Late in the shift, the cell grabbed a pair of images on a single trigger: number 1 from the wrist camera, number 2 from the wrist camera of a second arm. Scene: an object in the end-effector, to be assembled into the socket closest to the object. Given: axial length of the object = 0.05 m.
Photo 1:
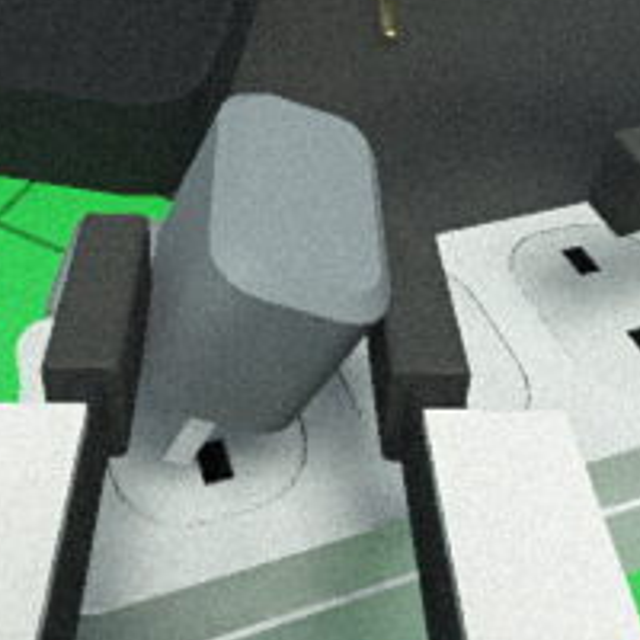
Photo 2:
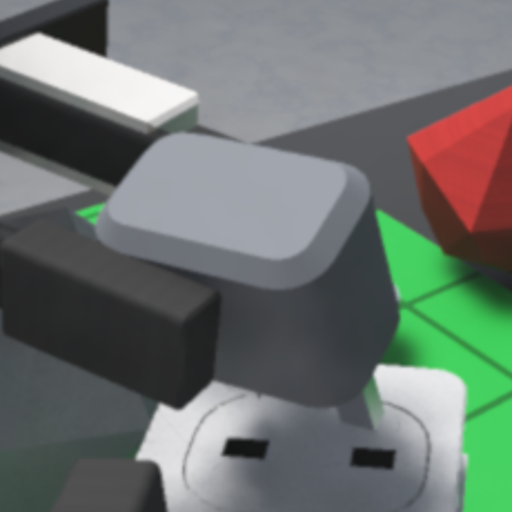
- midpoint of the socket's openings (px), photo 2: [309, 453]
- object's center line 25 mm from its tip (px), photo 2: [270, 309]
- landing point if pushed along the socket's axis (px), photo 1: [181, 413]
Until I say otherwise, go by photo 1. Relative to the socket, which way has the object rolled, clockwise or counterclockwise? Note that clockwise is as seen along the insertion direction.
clockwise
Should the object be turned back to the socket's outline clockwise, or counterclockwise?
counterclockwise
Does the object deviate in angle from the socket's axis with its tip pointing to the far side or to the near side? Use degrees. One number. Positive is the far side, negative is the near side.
+4
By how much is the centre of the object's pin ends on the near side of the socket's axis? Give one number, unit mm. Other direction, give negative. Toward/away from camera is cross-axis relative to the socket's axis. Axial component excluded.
+1.7
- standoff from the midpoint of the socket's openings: 8.7 mm
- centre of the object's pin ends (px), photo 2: [305, 402]
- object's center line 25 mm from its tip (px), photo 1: [237, 295]
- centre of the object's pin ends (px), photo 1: [181, 383]
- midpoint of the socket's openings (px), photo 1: [195, 405]
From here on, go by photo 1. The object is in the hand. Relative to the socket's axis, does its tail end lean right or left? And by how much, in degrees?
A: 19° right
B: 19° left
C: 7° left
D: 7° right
A
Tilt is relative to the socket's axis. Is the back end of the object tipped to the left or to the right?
right
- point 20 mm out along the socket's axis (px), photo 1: [196, 330]
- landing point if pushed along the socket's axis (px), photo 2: [306, 442]
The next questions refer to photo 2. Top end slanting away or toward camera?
toward
